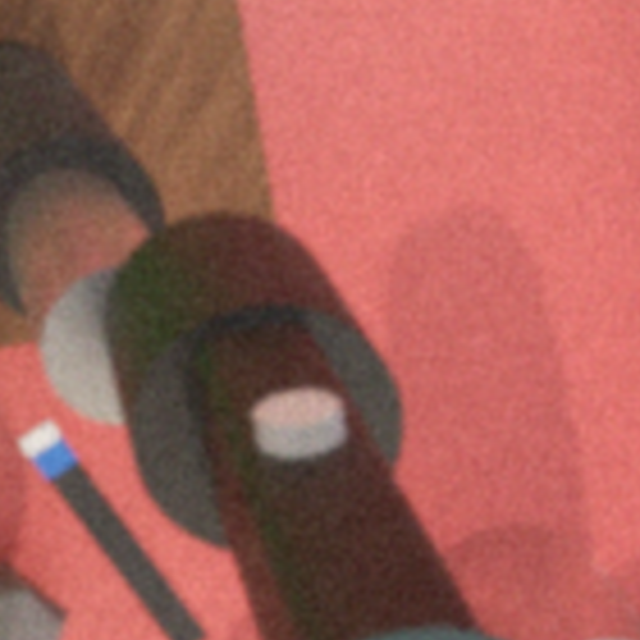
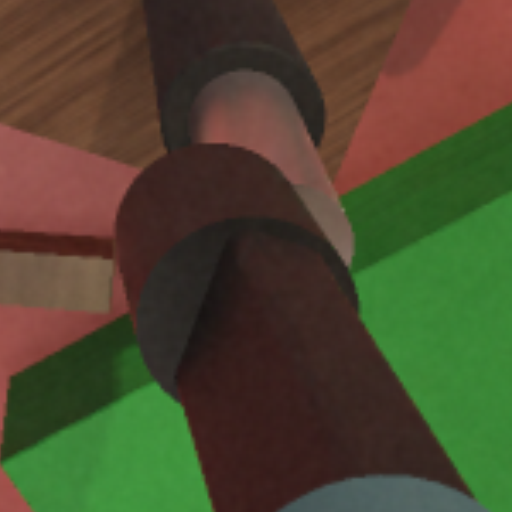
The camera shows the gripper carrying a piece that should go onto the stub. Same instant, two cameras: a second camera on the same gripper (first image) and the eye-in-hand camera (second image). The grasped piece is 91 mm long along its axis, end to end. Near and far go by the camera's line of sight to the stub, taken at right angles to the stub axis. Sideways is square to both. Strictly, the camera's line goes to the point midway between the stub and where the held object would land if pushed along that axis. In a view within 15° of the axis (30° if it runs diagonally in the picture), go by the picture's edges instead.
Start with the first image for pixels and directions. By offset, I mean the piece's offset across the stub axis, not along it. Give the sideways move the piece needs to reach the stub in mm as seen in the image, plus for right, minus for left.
-7.9 mm
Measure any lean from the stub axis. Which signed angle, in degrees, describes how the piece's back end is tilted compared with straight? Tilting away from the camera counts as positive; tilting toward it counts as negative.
+2.2°
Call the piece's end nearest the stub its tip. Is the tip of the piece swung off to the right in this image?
Yes.
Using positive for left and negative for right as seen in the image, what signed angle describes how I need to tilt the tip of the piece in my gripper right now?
4.0°
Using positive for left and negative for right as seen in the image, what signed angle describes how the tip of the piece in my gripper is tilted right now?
-4.0°
